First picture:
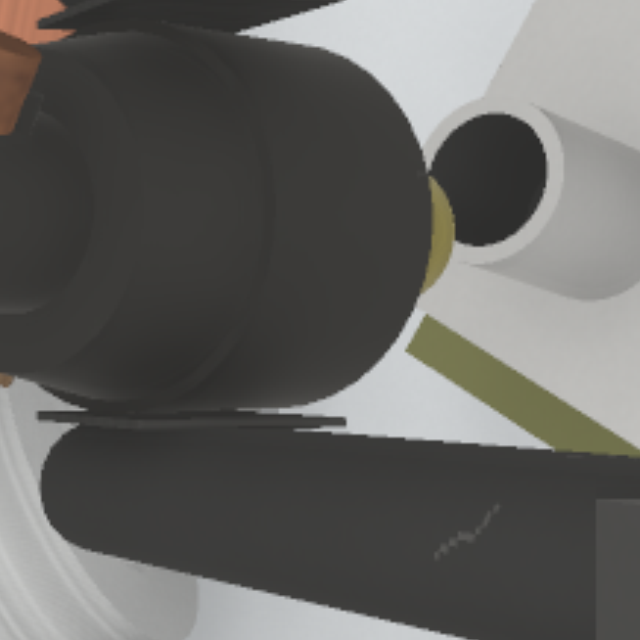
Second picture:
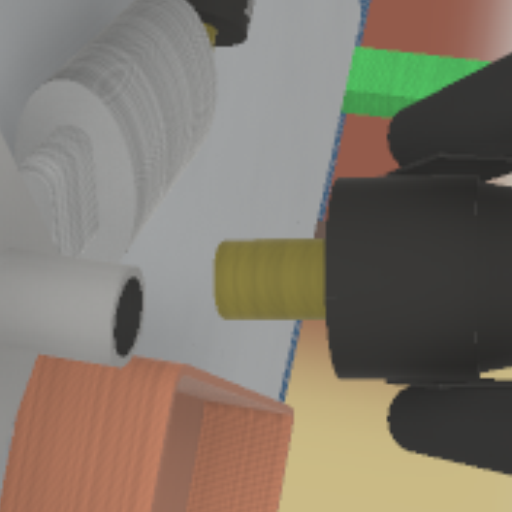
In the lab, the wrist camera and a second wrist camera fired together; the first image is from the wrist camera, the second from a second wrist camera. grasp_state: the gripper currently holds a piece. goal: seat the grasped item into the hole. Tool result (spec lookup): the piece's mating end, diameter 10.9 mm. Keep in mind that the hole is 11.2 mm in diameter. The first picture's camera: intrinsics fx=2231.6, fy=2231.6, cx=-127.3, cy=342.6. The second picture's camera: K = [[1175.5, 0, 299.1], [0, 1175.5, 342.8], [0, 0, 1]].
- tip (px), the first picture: [396, 233]
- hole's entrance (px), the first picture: [485, 179]
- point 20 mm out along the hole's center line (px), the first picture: [346, 126]
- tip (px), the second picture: [223, 280]
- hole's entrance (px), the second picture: [128, 317]
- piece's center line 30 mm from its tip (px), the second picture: [445, 277]
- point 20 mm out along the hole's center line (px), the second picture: [269, 339]
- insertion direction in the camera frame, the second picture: [-0.97, -0.15, 0.17]
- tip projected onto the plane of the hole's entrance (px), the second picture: [135, 267]
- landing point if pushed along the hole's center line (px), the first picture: [482, 262]
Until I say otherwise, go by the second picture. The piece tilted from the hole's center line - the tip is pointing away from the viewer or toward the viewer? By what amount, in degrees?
away, 0.8 degrees
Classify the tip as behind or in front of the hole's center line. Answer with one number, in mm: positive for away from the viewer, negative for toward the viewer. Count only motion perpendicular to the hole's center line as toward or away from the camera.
0
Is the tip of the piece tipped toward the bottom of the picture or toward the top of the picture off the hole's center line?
down
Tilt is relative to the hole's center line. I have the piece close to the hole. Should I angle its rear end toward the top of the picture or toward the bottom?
Bottom
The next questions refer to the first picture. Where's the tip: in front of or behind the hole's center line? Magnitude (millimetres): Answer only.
in front, 3 mm
